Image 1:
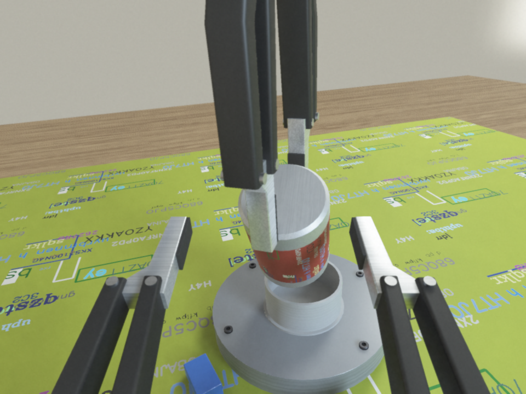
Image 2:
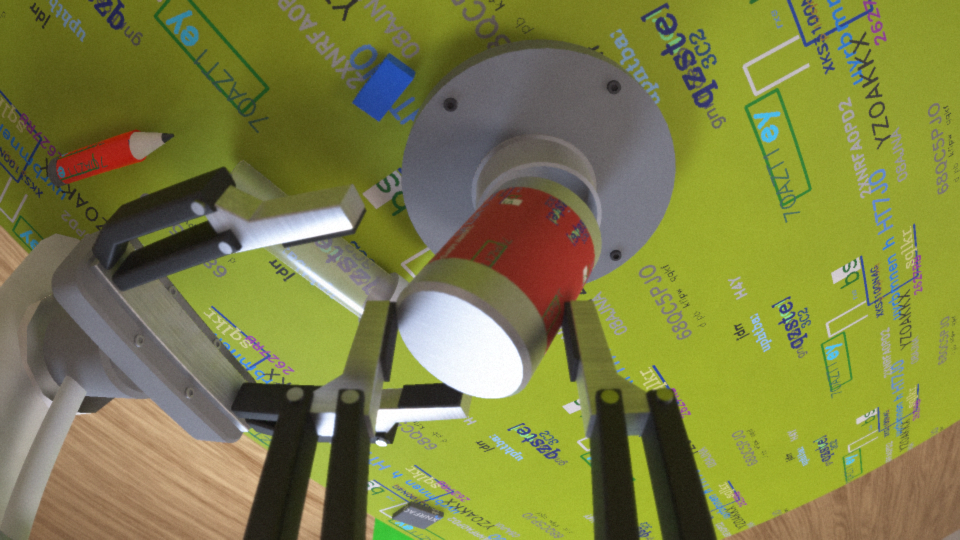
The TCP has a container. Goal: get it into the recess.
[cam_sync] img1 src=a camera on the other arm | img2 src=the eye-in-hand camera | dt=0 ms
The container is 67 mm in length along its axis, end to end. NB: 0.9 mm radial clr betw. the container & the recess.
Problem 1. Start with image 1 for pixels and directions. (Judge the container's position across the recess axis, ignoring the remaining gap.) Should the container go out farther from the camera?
No
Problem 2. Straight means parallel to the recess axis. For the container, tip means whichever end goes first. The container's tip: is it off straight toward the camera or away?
Away, by 28°.
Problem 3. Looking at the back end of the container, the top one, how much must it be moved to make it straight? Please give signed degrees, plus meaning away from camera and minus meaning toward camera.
+28°
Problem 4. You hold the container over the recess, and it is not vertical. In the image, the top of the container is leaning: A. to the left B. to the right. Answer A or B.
A
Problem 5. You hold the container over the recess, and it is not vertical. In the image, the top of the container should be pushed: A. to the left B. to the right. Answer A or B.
B
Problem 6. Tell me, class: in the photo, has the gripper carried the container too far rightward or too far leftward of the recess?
It has carried it too far leftward.
